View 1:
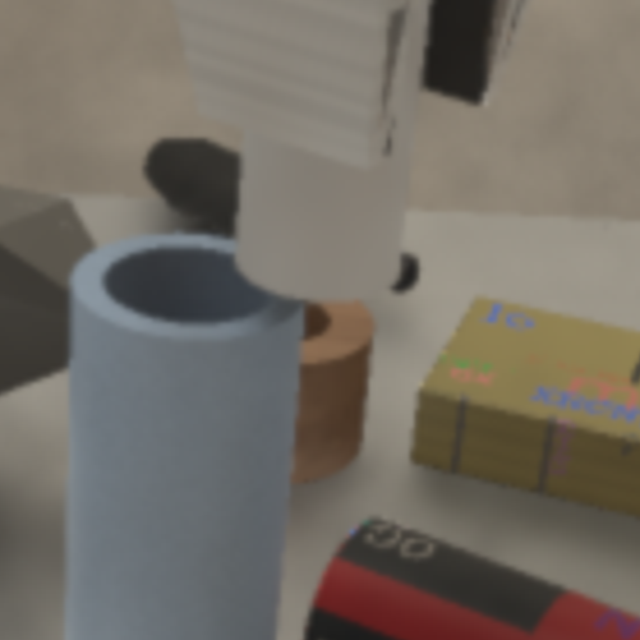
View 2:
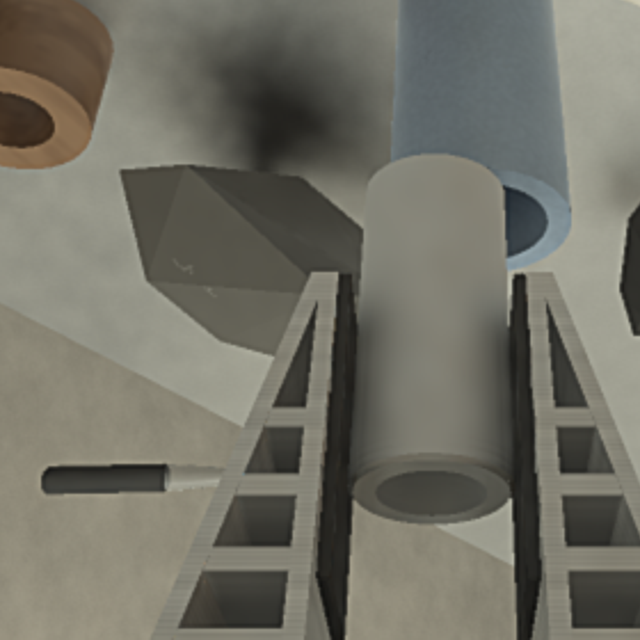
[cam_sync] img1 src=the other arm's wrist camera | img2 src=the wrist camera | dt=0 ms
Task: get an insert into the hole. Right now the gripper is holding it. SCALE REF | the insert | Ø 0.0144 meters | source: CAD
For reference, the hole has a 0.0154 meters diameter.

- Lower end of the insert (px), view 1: (317, 264)
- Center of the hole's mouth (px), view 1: (189, 284)
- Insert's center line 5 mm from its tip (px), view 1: (322, 212)
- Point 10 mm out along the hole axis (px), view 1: (195, 179)
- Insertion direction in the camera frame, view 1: [-0.09, 0.84, 0.54]
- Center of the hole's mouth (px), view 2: (479, 224)
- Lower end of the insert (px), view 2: (434, 196)
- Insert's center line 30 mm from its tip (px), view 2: (431, 480)
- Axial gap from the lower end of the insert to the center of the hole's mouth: 0.3 cm
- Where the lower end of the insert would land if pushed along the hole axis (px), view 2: (435, 170)
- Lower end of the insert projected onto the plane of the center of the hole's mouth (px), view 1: (314, 299)

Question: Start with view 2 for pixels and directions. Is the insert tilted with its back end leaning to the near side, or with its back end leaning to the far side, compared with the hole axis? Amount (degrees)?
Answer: 0°

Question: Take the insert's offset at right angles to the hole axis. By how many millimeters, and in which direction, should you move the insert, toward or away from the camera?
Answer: 10 mm away from the camera

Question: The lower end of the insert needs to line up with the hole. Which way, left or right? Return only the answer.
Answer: Right

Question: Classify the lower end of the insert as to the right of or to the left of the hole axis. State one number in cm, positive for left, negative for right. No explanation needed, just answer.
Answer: 0.5

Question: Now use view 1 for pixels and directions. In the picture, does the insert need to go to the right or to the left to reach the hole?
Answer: It needs to go to the left.

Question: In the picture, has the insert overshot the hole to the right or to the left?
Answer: It has overshot to the right.
